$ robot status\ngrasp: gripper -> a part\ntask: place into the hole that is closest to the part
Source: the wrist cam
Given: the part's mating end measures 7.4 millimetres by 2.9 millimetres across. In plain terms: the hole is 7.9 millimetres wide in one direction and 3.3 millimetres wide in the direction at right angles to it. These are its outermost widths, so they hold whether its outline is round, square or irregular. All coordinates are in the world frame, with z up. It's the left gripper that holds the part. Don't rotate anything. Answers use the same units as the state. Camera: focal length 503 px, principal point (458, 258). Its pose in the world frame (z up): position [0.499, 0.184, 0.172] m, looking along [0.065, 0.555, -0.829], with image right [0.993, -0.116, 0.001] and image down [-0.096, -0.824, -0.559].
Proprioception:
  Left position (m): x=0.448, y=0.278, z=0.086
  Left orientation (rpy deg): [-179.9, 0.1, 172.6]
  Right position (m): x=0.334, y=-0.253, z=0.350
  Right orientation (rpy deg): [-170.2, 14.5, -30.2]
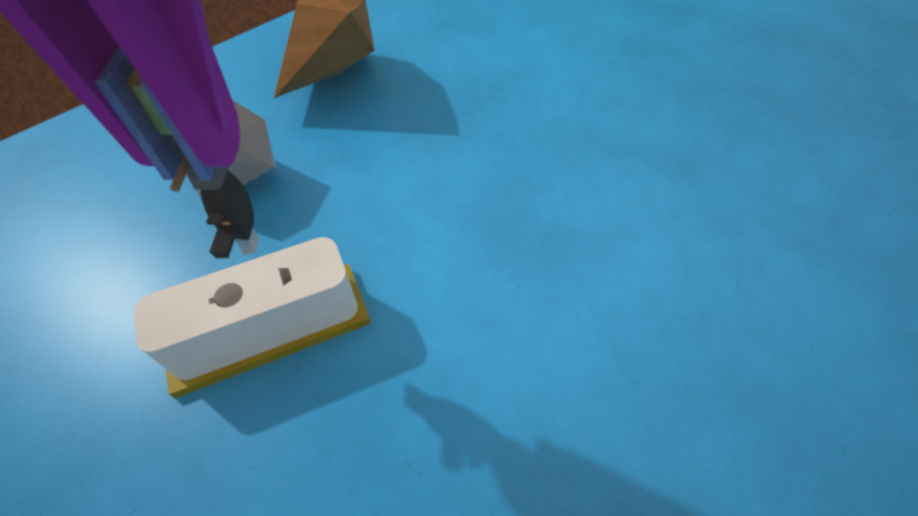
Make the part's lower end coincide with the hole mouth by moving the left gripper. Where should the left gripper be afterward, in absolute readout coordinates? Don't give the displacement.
x=0.452, y=0.280, z=0.066
